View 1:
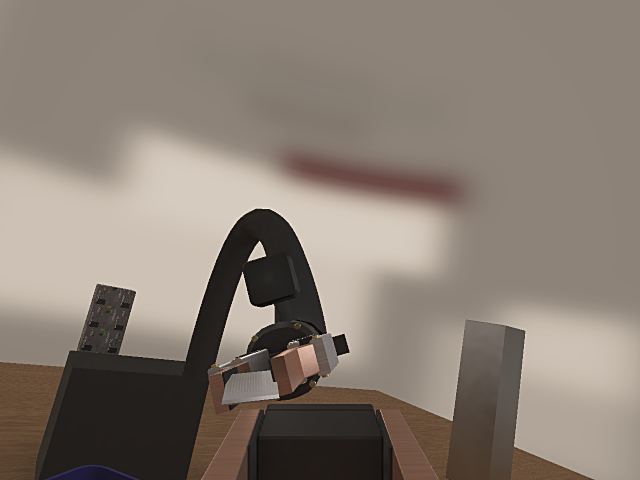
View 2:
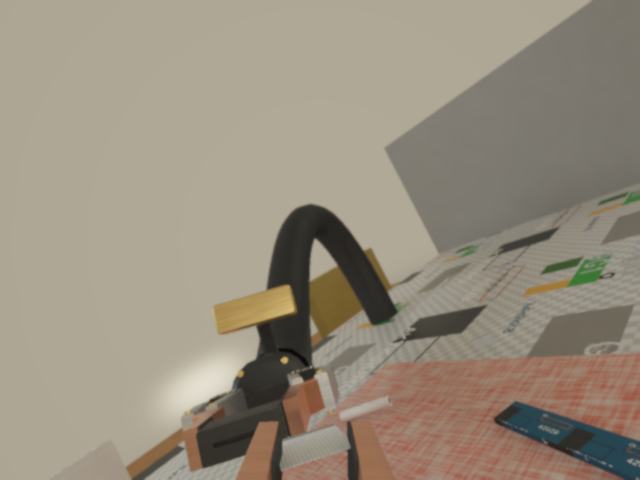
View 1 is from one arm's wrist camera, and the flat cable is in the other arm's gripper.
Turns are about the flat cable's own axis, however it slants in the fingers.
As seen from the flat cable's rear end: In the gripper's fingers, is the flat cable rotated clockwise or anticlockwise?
Anticlockwise
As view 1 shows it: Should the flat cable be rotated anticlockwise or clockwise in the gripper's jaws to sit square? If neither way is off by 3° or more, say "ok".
Anticlockwise
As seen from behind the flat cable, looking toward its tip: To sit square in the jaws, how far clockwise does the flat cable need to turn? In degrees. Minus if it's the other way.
14
